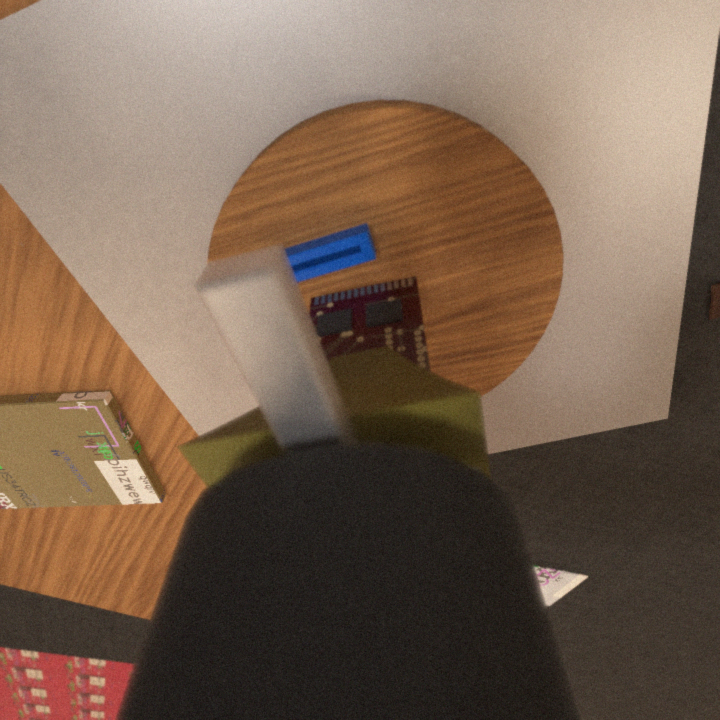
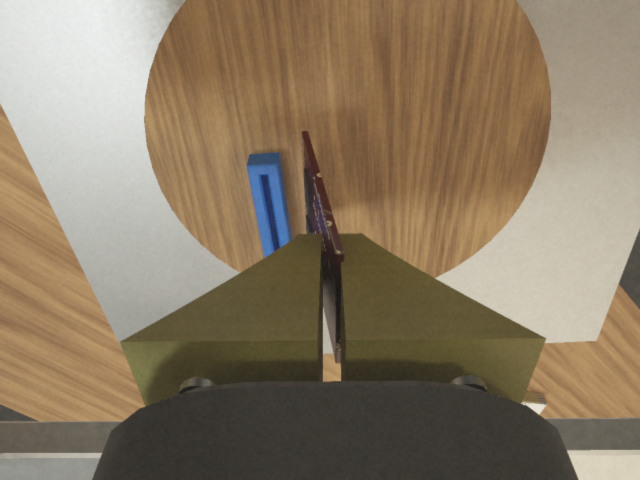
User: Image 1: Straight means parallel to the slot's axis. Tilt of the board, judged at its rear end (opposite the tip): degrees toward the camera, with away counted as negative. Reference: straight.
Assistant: -9°
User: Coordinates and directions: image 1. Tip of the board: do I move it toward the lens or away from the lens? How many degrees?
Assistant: Away from the lens, 9°
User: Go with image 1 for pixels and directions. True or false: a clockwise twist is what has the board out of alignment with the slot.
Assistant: True
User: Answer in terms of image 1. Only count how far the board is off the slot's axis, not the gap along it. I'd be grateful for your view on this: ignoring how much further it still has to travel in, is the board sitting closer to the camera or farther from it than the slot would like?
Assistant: farther
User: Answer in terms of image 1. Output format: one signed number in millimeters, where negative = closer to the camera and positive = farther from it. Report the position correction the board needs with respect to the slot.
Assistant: -5
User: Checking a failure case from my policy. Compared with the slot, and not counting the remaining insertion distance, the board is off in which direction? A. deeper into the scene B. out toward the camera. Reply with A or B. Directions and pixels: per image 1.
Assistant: A
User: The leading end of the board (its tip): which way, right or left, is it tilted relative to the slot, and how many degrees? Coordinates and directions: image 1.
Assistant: Left, 2°
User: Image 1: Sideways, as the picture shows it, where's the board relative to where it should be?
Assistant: Too far right
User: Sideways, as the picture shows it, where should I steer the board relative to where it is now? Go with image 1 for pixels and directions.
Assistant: Further left
